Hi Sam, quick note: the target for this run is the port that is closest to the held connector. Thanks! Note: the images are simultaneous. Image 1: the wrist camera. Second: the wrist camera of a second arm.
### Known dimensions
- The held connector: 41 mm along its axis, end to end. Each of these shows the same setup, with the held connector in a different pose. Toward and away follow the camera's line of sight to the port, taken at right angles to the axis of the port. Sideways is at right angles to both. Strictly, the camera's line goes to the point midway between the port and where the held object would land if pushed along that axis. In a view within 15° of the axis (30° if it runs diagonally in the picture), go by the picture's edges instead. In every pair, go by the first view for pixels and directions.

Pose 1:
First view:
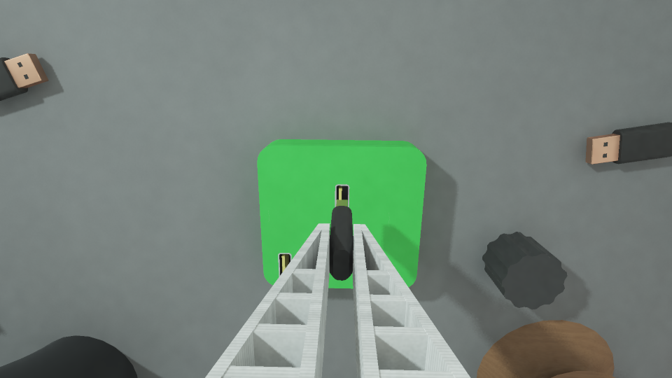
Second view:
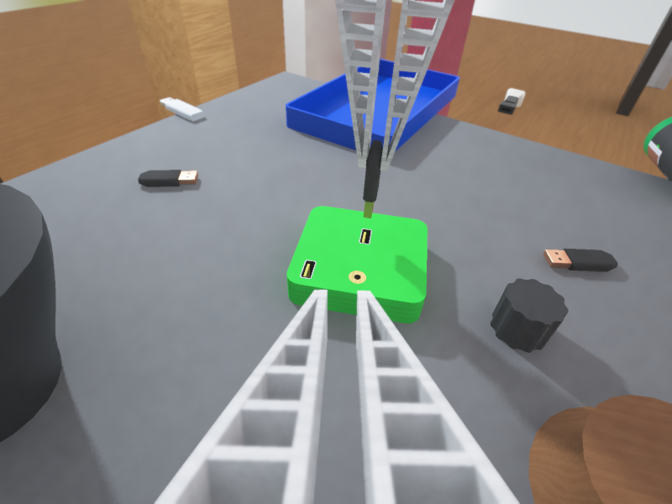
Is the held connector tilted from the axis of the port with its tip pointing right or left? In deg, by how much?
0°
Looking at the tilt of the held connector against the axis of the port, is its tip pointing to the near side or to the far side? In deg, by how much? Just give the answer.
0°

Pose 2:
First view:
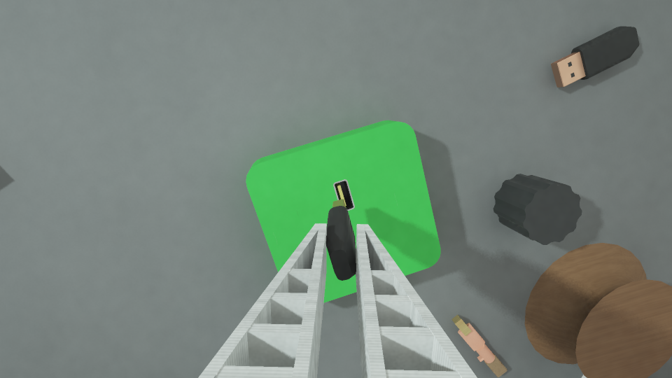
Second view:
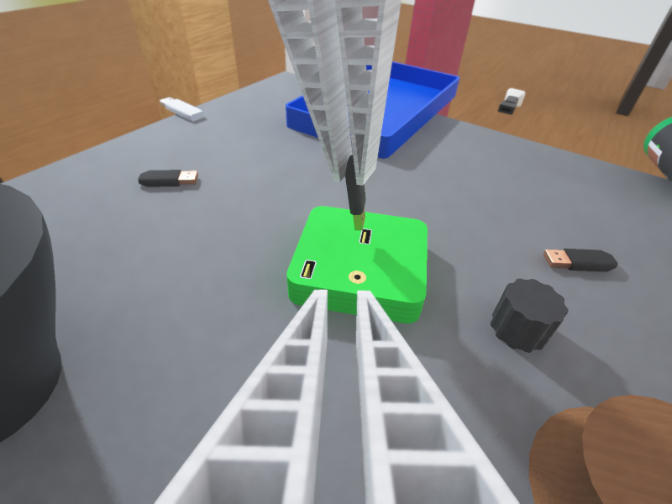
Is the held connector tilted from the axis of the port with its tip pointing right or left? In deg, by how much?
Right, 10°
